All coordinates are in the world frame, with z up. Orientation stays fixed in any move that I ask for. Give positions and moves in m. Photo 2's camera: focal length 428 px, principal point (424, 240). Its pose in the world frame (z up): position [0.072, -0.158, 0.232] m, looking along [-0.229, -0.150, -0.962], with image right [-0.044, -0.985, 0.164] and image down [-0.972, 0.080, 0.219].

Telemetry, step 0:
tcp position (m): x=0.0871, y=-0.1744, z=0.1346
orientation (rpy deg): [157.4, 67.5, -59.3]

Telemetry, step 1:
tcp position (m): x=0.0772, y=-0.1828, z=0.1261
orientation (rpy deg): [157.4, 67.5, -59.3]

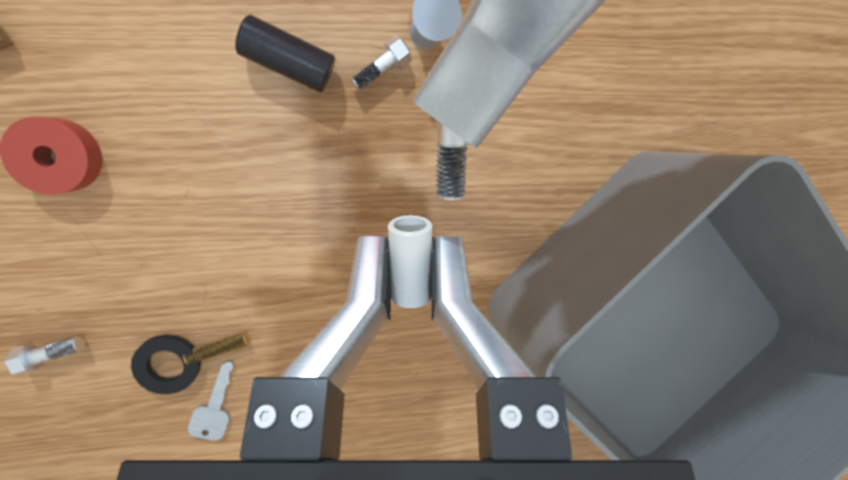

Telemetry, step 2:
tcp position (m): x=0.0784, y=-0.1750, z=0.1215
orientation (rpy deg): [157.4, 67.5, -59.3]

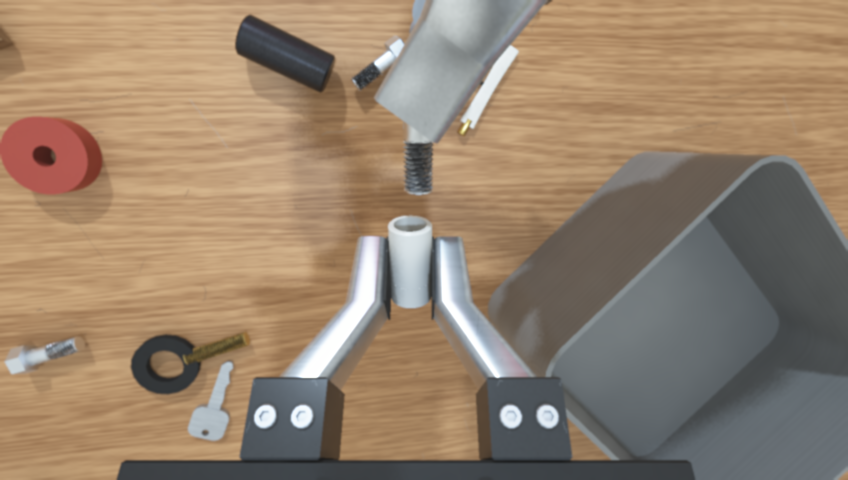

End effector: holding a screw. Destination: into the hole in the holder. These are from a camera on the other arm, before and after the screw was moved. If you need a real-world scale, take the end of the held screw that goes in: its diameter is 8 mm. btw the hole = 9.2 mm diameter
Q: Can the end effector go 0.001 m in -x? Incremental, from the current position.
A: x=-0.0010, y=0.0000, z=0.0000
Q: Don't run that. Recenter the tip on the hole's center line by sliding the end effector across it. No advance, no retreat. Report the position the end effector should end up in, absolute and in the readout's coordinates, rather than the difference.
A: x=0.0778, y=-0.1723, z=0.1238
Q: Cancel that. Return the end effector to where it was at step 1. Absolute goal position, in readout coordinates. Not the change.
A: x=0.0772, y=-0.1828, z=0.1261
